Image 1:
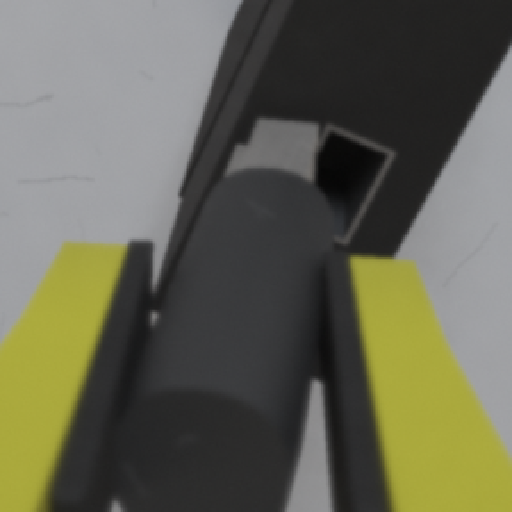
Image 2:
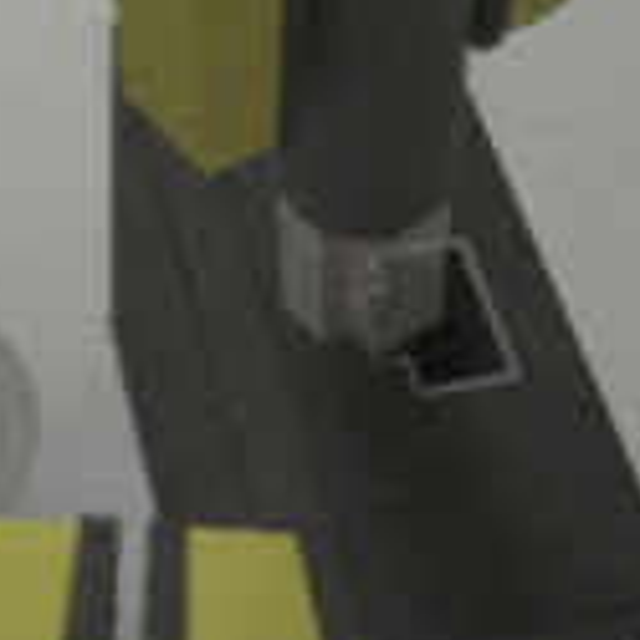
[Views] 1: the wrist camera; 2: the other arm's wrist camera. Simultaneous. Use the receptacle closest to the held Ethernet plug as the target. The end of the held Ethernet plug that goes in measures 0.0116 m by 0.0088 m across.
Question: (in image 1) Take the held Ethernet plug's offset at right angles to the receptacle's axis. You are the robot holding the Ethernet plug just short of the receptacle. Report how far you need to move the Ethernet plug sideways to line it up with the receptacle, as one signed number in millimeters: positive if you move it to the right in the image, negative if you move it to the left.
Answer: +5.9 mm
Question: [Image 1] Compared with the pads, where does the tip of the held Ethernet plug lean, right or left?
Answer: Right
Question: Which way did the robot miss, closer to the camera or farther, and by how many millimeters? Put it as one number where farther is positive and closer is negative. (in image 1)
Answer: -3.5 mm
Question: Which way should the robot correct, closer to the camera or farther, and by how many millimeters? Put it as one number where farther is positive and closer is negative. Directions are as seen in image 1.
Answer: +3.5 mm
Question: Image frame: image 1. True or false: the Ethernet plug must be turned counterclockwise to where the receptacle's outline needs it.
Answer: False
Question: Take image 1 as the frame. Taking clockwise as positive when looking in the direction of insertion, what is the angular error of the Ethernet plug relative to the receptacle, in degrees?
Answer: -21°
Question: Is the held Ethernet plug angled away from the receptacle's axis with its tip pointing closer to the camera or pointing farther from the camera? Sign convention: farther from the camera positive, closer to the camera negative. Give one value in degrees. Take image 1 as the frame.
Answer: 6
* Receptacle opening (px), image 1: (337, 185)
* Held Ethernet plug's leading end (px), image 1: (285, 169)
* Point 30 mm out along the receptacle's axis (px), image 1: (330, 354)
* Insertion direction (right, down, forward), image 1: [0.11, -0.32, 0.94]
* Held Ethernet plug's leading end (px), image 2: (360, 290)
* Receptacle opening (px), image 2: (441, 315)
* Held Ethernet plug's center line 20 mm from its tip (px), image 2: (361, 123)
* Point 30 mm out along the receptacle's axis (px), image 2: (504, 76)
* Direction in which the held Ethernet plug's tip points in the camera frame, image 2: [0.09, 0.68, 0.73]
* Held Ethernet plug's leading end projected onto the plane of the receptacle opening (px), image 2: (355, 316)
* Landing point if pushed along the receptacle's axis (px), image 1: (287, 153)
